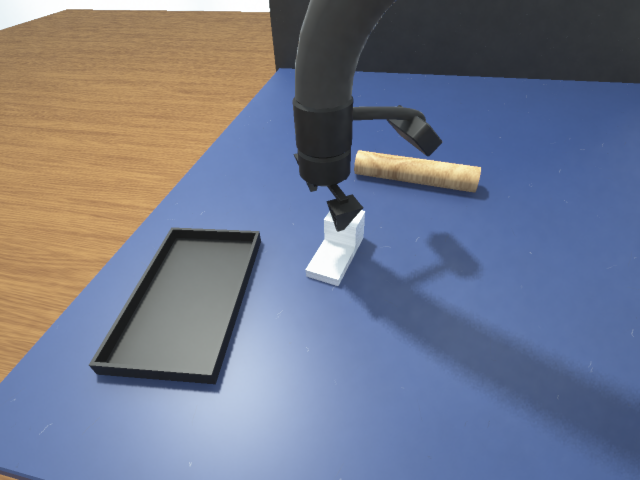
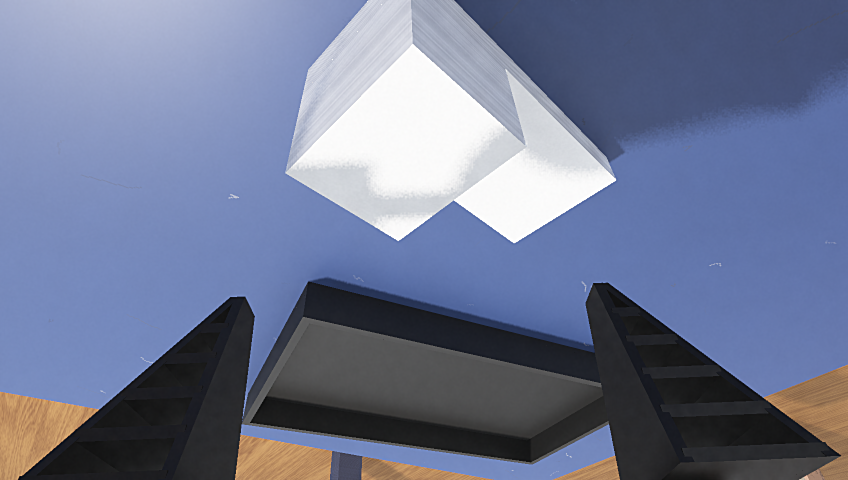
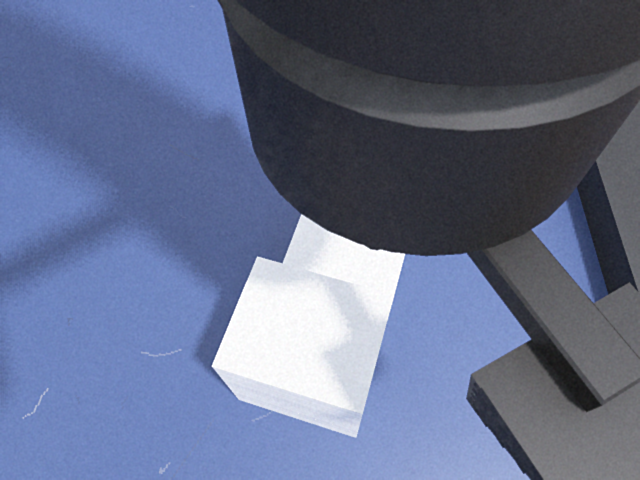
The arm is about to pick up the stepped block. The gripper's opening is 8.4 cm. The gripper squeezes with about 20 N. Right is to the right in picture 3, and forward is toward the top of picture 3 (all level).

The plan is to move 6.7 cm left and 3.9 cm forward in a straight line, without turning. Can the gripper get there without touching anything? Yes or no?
Yes
